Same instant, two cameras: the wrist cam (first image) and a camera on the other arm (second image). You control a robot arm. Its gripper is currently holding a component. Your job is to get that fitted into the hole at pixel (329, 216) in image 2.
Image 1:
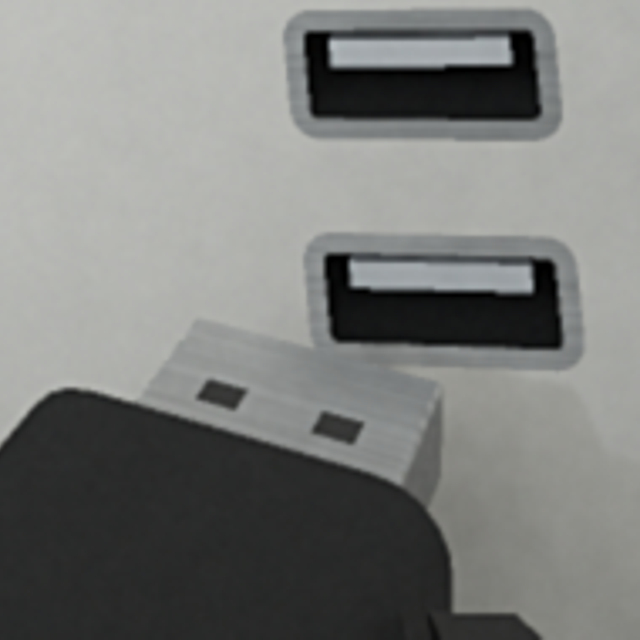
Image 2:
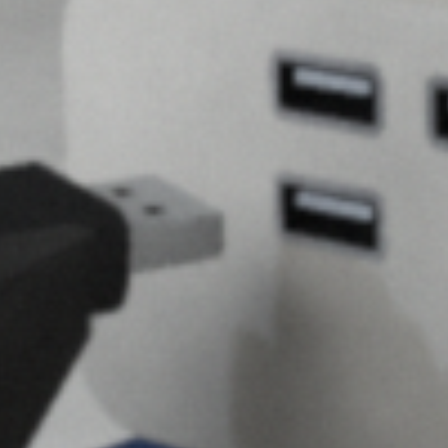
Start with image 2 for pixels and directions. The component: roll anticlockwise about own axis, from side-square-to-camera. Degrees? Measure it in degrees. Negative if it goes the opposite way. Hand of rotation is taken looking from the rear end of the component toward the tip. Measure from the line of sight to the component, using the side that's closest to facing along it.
-24

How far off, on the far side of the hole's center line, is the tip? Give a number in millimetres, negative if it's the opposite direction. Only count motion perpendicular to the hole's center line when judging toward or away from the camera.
+4.1

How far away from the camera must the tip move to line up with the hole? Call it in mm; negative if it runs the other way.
-4.1

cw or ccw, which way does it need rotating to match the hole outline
ccw

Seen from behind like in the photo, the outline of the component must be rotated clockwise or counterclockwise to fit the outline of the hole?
counterclockwise

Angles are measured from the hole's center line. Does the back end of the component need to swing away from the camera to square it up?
No

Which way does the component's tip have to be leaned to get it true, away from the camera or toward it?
Away
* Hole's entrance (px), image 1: (441, 300)
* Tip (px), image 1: (315, 394)
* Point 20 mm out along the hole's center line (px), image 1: (429, 536)
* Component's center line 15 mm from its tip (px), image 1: (202, 597)
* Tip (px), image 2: (188, 214)
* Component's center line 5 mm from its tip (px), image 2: (143, 222)
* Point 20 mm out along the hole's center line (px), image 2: (180, 260)
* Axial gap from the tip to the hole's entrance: 13.5 mm
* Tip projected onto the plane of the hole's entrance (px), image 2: (288, 186)
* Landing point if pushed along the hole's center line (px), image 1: (340, 257)
